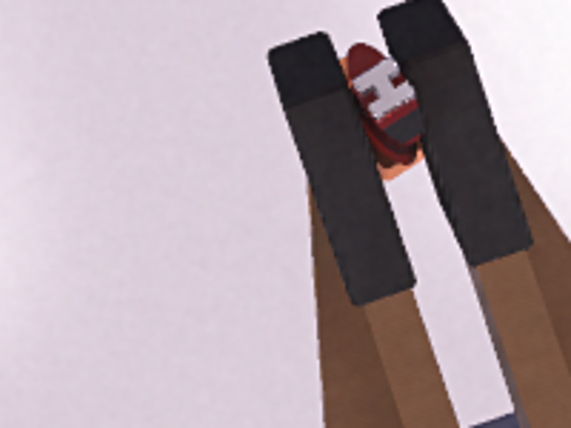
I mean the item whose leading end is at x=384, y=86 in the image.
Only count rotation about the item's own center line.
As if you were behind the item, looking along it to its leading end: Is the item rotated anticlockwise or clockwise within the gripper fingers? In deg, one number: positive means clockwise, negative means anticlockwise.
13

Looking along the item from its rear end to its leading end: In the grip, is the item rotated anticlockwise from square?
No

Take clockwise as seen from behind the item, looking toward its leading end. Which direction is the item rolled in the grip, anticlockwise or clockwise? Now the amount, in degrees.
13 degrees clockwise
